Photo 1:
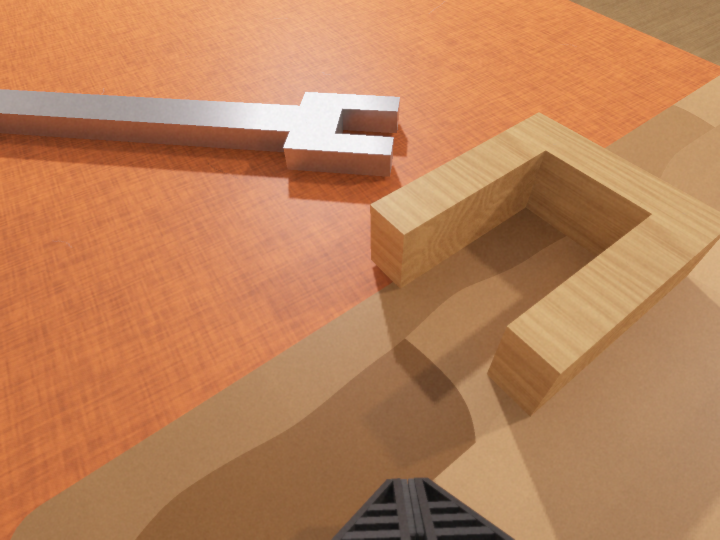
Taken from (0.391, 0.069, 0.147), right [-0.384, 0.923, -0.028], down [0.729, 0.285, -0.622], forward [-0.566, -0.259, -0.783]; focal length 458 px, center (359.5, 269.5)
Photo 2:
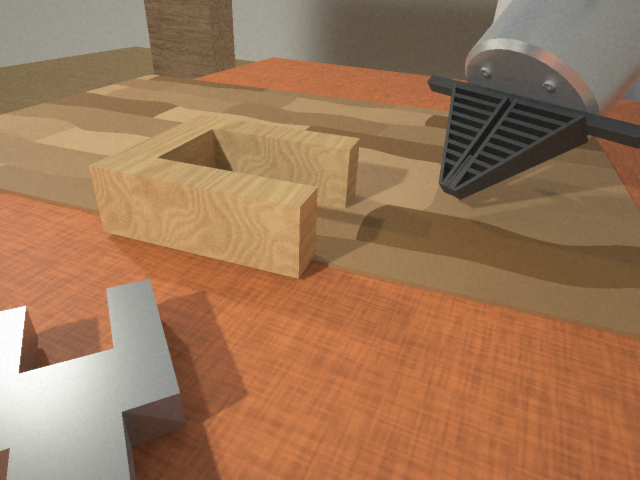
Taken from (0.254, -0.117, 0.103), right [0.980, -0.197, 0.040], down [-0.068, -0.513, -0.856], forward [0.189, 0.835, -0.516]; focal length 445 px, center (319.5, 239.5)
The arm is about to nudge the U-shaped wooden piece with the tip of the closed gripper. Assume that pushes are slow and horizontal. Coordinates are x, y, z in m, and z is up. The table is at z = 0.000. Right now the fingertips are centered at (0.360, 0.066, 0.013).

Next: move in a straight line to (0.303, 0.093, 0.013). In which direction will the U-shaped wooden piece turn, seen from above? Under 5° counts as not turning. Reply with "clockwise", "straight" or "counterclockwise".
counterclockwise

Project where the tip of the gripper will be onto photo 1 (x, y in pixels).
(544, 349)
